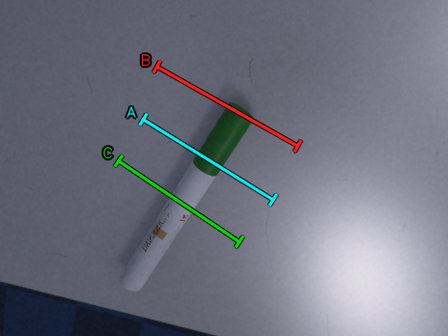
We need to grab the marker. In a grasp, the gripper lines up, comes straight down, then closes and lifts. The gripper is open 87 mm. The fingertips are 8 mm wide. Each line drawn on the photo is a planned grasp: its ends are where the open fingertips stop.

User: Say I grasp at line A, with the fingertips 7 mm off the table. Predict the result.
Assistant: It's held firmly, and lifts cleanly.
